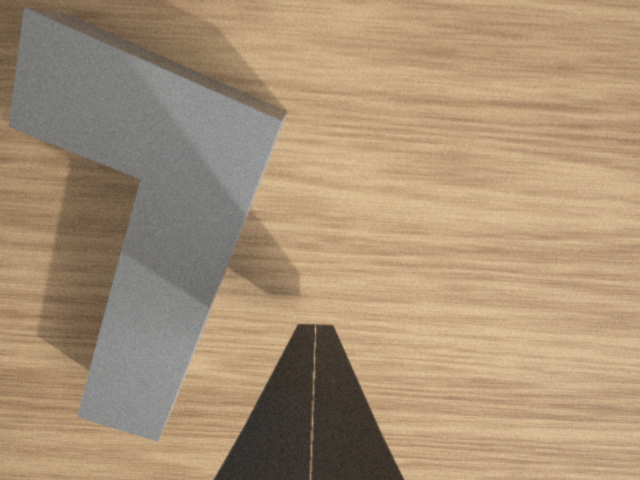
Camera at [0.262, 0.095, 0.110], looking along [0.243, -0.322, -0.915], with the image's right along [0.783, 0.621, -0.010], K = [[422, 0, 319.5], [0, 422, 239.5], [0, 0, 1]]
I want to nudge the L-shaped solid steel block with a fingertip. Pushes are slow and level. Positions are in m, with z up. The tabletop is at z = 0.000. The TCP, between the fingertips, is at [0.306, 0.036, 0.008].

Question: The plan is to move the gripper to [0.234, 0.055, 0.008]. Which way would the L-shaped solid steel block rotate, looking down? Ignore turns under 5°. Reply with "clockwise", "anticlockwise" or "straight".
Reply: anticlockwise

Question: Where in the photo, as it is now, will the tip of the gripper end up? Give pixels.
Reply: [122, 119]

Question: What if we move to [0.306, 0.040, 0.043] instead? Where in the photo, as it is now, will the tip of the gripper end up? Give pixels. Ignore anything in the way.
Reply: [323, 418]
